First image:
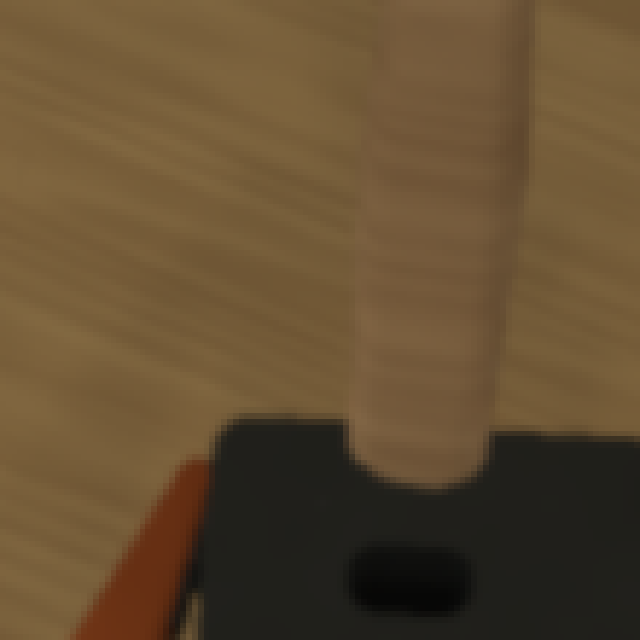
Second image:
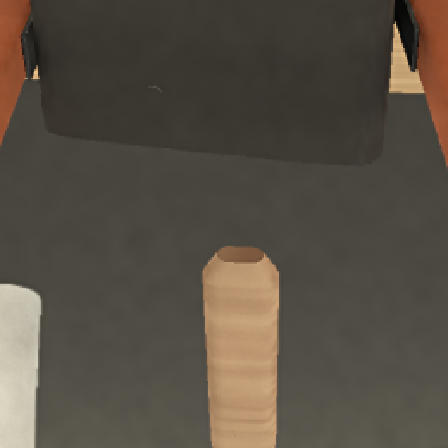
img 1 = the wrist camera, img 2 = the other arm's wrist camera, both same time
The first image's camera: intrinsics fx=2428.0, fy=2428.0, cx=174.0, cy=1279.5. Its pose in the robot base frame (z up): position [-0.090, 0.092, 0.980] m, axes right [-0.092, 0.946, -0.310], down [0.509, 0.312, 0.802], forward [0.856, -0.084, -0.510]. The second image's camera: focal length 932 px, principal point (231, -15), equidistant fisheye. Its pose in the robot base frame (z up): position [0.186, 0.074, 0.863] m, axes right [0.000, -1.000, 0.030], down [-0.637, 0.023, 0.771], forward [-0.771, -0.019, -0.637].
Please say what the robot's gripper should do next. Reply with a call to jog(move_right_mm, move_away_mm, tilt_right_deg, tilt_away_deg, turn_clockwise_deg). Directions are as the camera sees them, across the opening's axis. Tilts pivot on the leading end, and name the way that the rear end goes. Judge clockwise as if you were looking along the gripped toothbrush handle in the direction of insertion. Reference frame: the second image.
jog(-0.6, -1.3, 0, -3, -6)
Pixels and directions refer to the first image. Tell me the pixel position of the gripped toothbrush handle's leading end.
(415, 464)
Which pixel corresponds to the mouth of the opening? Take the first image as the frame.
(409, 580)
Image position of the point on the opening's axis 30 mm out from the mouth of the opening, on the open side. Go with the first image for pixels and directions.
(419, 457)
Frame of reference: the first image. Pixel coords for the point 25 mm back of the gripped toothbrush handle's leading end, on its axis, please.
(429, 320)
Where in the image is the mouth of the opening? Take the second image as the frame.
(234, 117)
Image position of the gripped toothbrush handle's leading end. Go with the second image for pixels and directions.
(240, 254)
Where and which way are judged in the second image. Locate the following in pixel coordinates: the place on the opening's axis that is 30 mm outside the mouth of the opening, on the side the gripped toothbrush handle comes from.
(236, 285)
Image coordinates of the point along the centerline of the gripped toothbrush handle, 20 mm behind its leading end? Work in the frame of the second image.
(241, 343)
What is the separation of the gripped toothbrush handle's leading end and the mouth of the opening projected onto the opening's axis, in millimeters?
25
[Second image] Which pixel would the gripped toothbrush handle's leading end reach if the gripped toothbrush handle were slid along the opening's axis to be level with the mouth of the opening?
(238, 112)
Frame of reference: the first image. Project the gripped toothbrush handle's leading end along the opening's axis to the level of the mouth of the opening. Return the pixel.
(407, 565)
